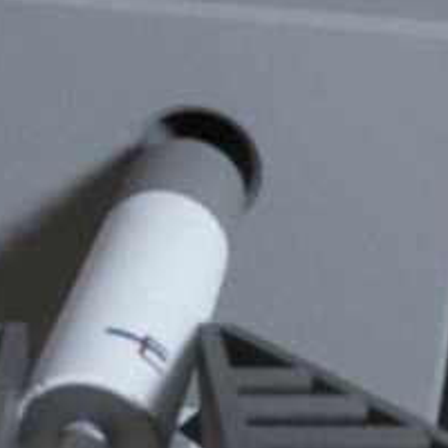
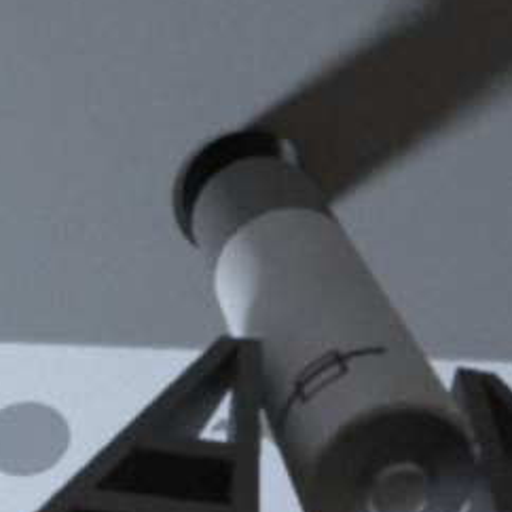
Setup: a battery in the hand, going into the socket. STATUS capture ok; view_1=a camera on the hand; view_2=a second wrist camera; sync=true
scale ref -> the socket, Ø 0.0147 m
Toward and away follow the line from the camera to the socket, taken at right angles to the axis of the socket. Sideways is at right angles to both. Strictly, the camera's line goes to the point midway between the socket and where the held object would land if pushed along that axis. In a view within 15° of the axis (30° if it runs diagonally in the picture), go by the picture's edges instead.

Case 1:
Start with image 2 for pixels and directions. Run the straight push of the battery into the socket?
Yes. It's lined up and straight, so push it straight in.
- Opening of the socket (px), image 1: (192, 170)
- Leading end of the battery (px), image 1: (185, 192)
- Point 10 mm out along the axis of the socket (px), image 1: (178, 207)
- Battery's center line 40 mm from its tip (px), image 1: (112, 380)
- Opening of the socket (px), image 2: (247, 194)
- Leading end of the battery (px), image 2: (257, 216)
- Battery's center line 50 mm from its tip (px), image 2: (394, 484)
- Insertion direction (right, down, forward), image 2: [-0.25, -0.39, 0.89]
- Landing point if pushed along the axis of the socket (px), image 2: (246, 195)
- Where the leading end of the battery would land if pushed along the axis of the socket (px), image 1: (194, 169)
